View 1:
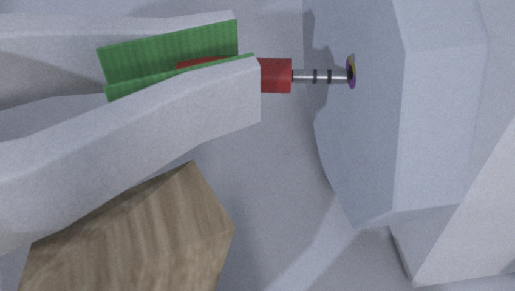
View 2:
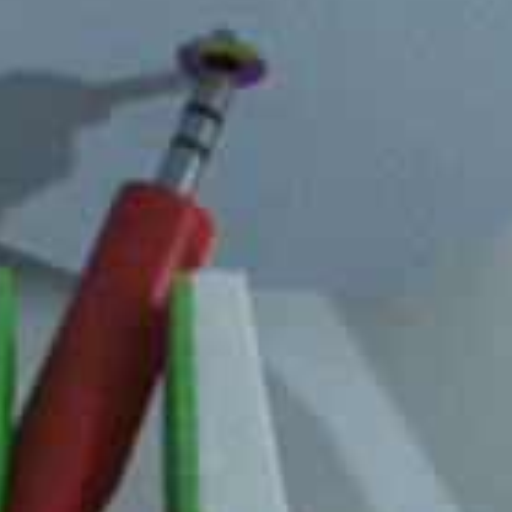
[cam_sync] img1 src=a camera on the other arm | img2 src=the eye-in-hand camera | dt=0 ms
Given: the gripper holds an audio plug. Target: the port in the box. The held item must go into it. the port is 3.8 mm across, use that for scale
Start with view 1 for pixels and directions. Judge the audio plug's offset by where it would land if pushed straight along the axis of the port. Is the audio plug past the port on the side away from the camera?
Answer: Yes
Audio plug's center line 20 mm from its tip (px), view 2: (139, 276)
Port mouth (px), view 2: (221, 62)
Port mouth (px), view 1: (350, 72)
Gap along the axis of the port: 0.5 mm
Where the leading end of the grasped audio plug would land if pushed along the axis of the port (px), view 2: (219, 71)
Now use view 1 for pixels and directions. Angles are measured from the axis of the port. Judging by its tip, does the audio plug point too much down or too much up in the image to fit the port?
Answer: down
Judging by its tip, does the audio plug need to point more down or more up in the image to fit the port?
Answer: up
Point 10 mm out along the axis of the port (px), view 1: (310, 77)
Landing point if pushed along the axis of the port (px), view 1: (349, 76)
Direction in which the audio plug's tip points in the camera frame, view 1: [1.00, 0.03, -0.04]
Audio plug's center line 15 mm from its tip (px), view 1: (286, 75)
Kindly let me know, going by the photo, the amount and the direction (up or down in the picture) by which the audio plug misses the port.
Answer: Down, 1.1 mm
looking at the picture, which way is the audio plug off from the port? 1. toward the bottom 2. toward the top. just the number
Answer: 1
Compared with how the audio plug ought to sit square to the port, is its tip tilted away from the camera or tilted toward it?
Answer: Toward it
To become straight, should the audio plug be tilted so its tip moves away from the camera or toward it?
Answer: It should be tilted so its tip moves away from the camera.
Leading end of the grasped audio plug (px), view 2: (218, 76)
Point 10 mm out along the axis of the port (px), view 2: (206, 163)
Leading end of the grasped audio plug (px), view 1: (348, 77)
